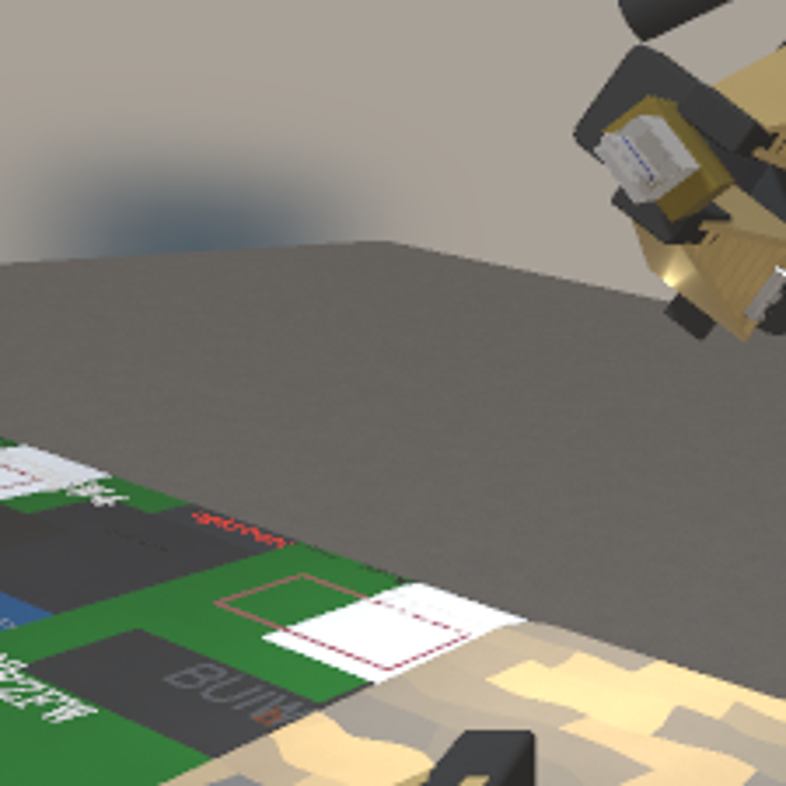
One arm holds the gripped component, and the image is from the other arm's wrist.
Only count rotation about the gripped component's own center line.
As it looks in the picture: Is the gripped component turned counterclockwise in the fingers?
no
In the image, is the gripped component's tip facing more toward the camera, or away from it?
toward
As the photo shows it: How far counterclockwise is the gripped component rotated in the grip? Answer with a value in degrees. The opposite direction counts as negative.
-16.7
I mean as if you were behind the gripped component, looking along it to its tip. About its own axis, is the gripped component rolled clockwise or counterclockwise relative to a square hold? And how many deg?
counterclockwise, 16.7°
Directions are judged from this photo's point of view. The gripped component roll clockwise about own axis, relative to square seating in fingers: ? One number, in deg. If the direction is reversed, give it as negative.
16.7
